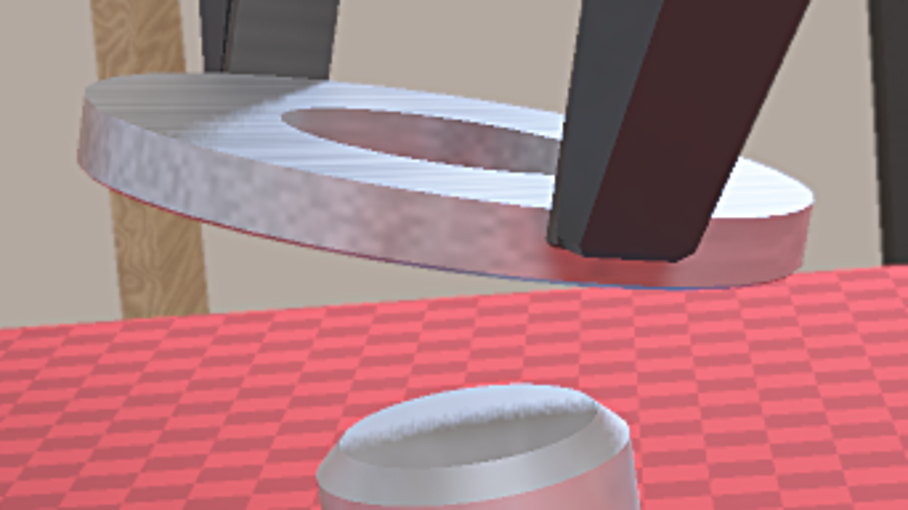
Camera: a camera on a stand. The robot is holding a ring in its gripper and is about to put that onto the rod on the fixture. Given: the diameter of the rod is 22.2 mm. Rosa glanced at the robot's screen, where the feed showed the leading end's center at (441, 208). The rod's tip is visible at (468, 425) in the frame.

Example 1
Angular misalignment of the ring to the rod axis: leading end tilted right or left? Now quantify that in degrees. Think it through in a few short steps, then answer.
Leading end at (441, 208)
10 mm back along its center line: (461, 64)
If it were straight, that would be at (420, 66)
The difference has a component of 41.7 px right
At about 14.72 px/mm, that's 41.7 / 14.72 = 2.8 mm
Its rear end leans asin(2.8 / 10) = 16° that way, so its leading end points left
Answer: left, 16°

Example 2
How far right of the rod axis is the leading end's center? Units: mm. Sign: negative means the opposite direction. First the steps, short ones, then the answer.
Leading end at (441, 208), rod at (468, 425)
Gap along the axis ≈ 15.6 mm
Pushed straight on, it lands at (472, 423)
Its miss has a component of 4.0 px right
Scale that way ≈ 14.32 px/mm
Offset = 4.0 / 14.32 = 0.3 mm
Answer: 0.3

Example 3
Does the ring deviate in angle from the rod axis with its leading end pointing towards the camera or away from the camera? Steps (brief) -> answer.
If it were straight, the ring would be seen about 77° from end-on
It's seen about 81° from end-on
Its rear end leans 81 - 77 = 4° away from the camera, so its leading end points towards the camera
Answer: towards

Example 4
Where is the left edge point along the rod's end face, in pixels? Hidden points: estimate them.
(340, 444)

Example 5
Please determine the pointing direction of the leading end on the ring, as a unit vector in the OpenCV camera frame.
[-0.15, 0.97, 0.19]

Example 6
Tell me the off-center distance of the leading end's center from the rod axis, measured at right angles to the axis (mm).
0.3 mm
